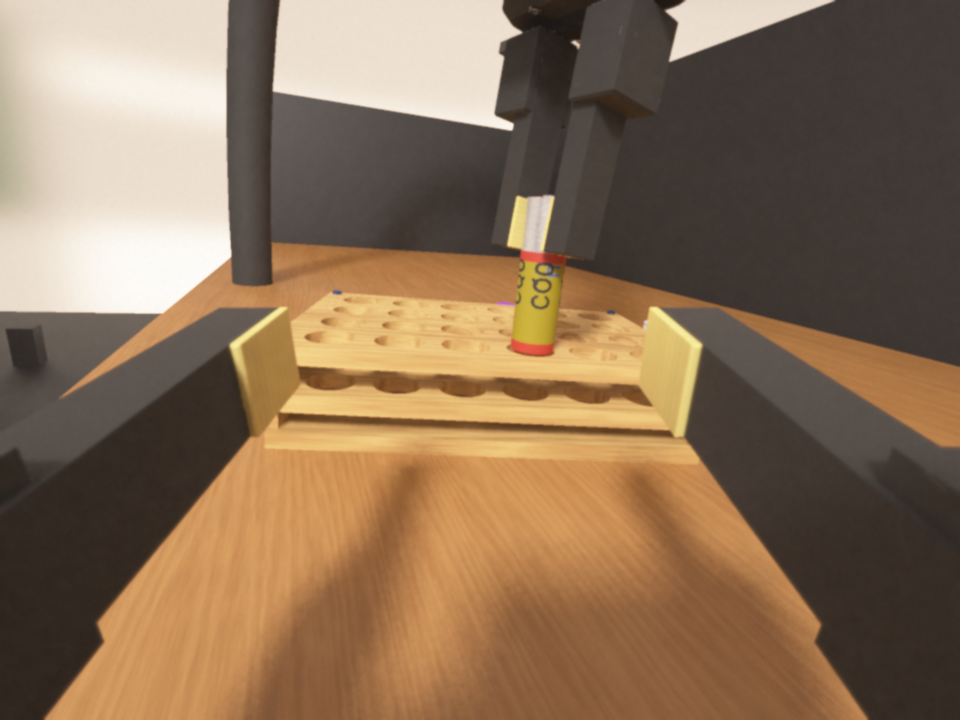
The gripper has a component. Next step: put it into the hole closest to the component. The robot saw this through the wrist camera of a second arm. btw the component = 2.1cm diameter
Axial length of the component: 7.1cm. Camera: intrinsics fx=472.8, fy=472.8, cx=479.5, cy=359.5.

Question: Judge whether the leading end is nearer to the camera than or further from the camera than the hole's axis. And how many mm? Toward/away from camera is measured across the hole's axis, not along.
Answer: further, 0.8 mm

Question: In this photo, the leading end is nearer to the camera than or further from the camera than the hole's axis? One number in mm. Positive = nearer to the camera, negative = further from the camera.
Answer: -0.8

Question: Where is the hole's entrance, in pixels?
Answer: (530, 349)

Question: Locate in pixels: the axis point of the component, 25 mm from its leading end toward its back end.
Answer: (538, 298)

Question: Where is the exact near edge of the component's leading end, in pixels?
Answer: (530, 354)

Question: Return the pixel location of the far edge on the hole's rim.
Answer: (531, 343)

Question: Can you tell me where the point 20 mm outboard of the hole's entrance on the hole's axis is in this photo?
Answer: (535, 309)

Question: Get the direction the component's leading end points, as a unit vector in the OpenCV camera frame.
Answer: [-0.09, 0.95, 0.29]

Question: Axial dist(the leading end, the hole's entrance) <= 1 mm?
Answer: yes

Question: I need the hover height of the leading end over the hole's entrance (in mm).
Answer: 0.2 mm

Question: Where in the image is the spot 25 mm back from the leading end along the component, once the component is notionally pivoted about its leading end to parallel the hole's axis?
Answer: (537, 298)

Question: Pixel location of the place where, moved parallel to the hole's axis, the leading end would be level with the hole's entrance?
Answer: (531, 349)

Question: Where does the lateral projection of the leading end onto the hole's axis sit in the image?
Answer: (530, 349)
